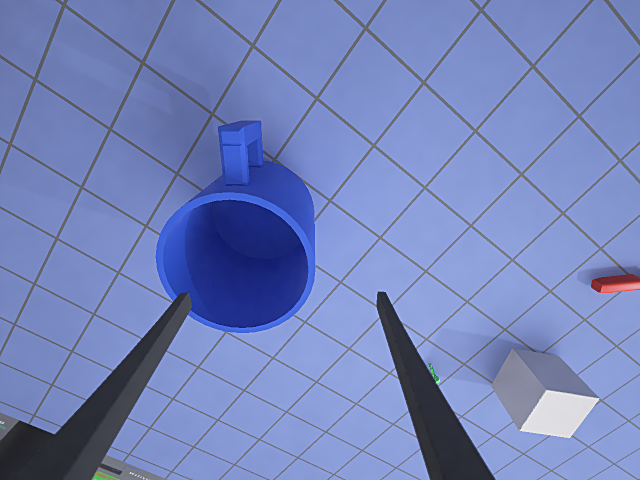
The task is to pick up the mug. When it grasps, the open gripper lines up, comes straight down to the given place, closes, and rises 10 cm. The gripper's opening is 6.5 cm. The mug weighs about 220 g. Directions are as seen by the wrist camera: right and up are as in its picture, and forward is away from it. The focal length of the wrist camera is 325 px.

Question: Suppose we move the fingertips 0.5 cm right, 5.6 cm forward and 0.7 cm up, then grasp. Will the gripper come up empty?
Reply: No.

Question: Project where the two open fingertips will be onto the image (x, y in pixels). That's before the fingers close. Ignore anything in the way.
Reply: [242, 266] and [367, 265]

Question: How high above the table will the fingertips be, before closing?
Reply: 8.5 cm

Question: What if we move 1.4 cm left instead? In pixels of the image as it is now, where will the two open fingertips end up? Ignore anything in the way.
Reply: [151, 299] and [337, 298]

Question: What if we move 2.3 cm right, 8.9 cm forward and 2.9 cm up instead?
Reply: [284, 226] and [388, 226]

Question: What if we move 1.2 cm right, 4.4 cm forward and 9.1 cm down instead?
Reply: [252, 470] and [385, 468]

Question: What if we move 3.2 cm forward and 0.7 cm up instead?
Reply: [219, 270] and [364, 269]
